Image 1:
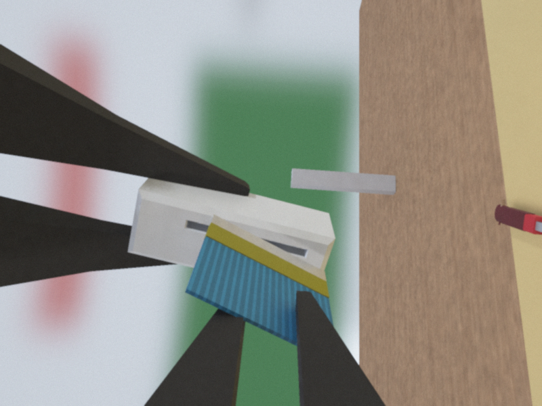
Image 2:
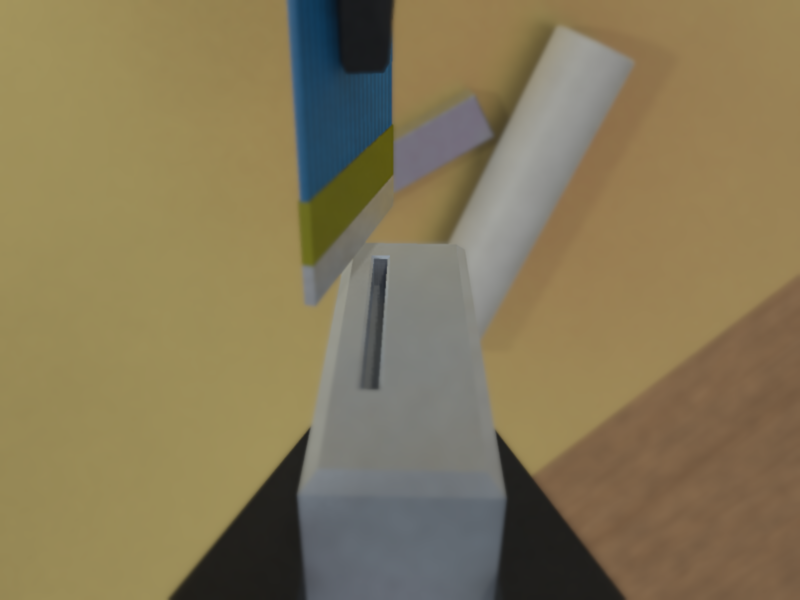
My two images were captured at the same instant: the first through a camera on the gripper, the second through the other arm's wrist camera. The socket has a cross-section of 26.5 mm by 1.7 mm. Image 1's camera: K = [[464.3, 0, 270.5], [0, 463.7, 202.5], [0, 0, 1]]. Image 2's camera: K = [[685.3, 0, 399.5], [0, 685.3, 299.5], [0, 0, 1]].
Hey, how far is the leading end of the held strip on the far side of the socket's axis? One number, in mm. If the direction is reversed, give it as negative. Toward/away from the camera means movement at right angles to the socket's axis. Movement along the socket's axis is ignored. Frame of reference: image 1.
-2

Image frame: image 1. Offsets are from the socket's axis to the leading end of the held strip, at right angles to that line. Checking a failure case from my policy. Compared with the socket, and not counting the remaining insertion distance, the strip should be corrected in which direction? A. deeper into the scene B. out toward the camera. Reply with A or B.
A

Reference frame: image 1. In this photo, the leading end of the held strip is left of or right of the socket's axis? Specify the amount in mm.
right, 5 mm

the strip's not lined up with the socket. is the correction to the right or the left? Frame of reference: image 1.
to the left

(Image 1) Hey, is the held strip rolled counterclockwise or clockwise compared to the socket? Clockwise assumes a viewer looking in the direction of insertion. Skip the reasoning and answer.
clockwise

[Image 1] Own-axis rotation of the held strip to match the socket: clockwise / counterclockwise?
counterclockwise

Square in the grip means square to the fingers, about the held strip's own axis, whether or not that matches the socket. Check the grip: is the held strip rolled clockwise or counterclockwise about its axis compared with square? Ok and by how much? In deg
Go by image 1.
clockwise, 28°
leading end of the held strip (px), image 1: [269, 245]
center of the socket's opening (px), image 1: [246, 239]
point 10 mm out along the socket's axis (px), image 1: [243, 261]
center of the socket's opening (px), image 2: [375, 311]
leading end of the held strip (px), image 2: [355, 247]
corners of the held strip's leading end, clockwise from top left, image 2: [385, 204], [393, 205], [315, 306], [304, 304]
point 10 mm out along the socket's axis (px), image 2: [375, 222]
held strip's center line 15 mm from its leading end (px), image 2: [352, 105]
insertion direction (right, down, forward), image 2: [-0.01, 0.87, 0.49]
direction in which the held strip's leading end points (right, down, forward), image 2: [-0.01, 0.87, 0.49]
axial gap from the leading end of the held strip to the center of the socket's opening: 5 mm
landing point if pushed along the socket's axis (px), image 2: [356, 290]
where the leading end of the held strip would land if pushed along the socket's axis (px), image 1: [269, 234]
